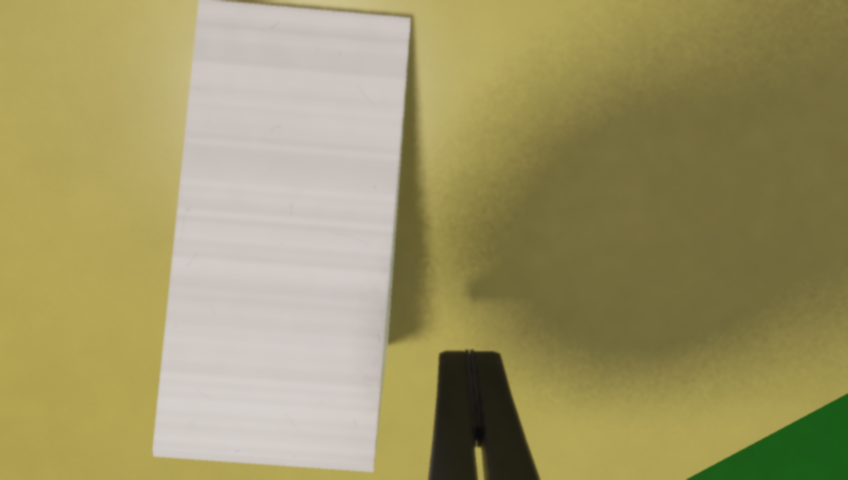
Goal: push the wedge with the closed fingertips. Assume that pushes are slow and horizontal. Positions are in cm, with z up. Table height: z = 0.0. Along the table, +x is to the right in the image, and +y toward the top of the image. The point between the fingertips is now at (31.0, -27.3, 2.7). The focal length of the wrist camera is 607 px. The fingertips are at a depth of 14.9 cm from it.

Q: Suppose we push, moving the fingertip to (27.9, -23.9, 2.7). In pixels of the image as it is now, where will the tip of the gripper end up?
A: (335, 232)

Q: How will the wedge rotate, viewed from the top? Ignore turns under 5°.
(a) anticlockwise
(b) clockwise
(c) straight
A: a
